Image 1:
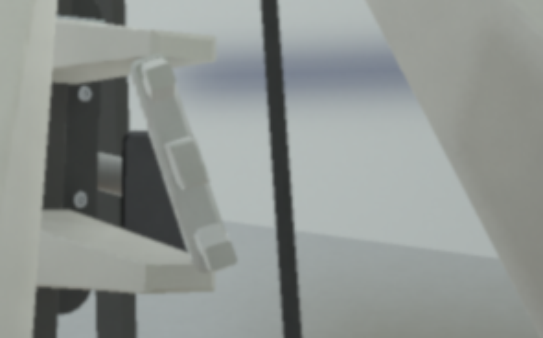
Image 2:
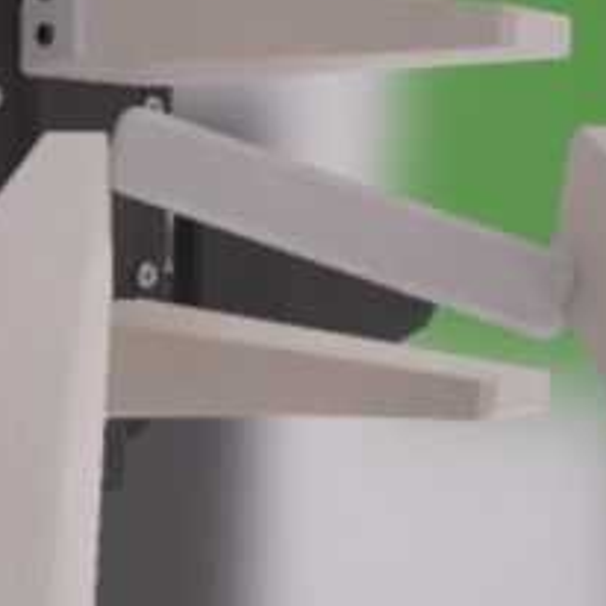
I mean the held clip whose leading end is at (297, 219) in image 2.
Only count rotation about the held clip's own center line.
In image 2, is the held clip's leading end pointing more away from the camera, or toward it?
Away
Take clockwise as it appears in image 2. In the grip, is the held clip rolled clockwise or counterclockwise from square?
Clockwise
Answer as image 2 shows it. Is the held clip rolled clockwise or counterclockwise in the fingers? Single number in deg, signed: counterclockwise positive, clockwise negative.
-19.8
